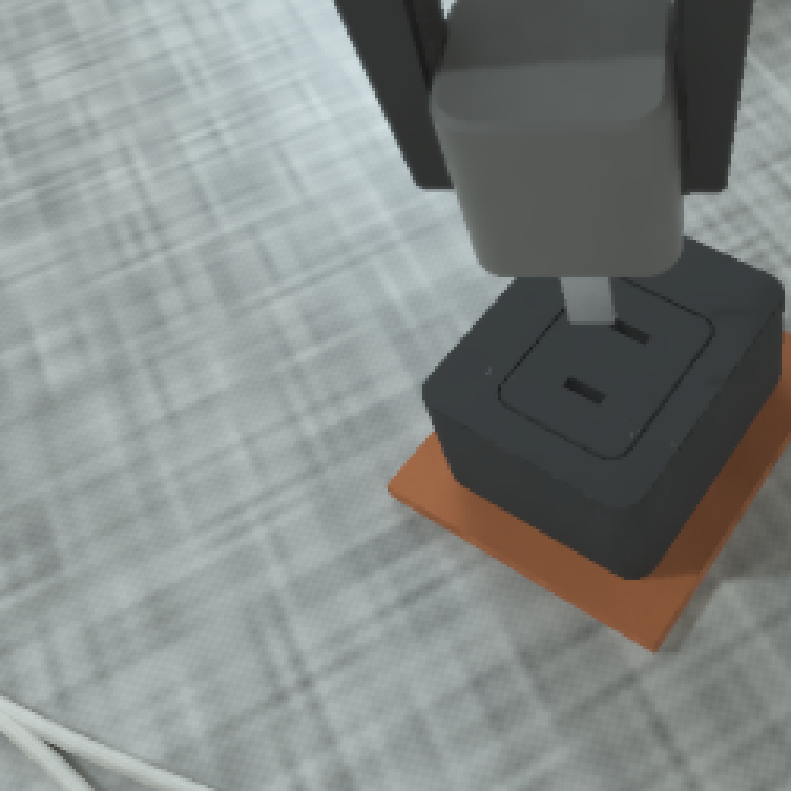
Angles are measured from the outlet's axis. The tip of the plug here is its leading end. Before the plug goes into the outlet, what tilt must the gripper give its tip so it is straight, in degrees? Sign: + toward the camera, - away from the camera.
+3°
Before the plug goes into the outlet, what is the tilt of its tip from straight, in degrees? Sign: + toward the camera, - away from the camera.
-3°
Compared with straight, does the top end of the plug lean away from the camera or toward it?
toward
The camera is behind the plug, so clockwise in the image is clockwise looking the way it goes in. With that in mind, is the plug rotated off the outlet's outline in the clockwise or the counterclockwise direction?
It's rotated off in the counterclockwise direction.
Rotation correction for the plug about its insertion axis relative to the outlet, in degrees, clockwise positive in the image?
+30
